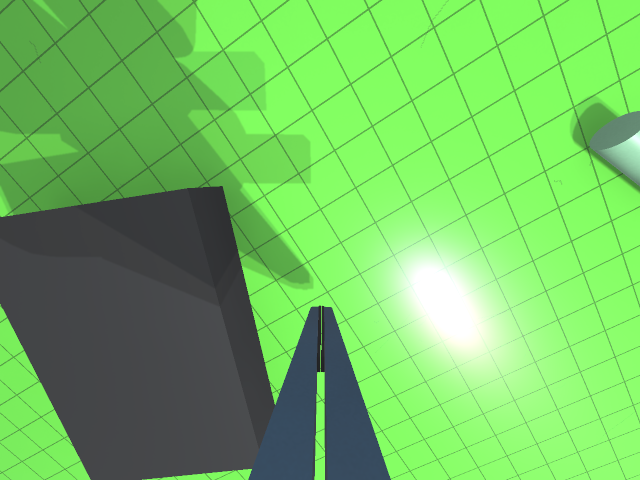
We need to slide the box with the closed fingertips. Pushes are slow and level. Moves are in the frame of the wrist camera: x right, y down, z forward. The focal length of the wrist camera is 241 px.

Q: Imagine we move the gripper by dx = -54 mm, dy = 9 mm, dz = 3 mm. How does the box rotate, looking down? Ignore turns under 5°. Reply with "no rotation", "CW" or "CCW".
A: no rotation
